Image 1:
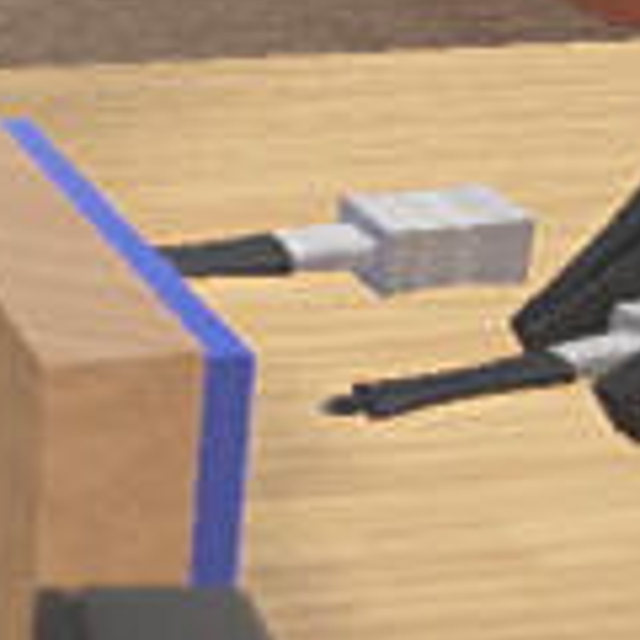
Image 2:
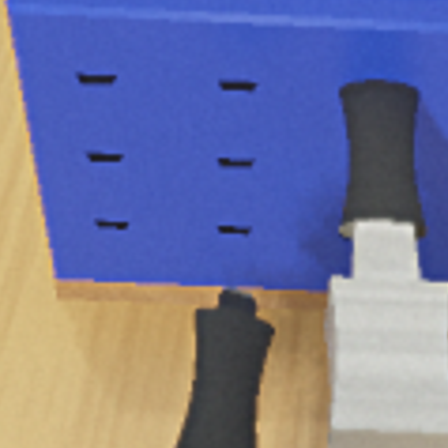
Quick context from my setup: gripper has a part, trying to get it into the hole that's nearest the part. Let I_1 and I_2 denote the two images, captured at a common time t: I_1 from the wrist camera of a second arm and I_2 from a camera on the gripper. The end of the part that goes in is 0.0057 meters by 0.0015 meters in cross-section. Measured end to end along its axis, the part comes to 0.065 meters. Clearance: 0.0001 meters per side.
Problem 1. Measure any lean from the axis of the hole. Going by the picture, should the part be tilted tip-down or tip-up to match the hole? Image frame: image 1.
tip-up

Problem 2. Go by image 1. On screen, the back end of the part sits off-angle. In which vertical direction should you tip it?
Down

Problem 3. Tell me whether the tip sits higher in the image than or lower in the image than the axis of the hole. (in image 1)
higher

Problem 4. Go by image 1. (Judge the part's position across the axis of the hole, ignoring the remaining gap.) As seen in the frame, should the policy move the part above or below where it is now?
Below

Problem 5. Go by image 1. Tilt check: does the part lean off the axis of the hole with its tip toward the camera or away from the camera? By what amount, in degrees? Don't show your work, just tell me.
away, 6.0°

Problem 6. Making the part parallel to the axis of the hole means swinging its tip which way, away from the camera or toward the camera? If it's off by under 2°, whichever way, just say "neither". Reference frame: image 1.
toward

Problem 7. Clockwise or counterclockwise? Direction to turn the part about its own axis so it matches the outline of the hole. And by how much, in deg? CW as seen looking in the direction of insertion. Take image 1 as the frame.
Can't tell exactly from this view: somewhere between 5.0° clockwise and 23.0° counterclockwise. I'd look again from closer, or from another side.

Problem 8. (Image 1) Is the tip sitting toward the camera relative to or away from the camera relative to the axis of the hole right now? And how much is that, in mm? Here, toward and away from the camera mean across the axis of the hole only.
away, 0.8 mm

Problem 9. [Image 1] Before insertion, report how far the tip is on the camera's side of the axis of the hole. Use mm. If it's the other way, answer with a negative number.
-0.8
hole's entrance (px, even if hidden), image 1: (144, 439)
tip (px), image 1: (324, 410)
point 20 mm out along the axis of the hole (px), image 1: (290, 423)
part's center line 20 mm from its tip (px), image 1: (470, 382)
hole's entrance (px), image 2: (236, 163)
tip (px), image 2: (238, 291)
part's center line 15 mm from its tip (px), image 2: (228, 371)
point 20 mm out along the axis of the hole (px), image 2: (230, 265)
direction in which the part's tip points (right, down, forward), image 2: [0.09, -0.78, 0.62]
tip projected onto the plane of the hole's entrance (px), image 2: (244, 160)
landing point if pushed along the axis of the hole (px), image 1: (140, 430)
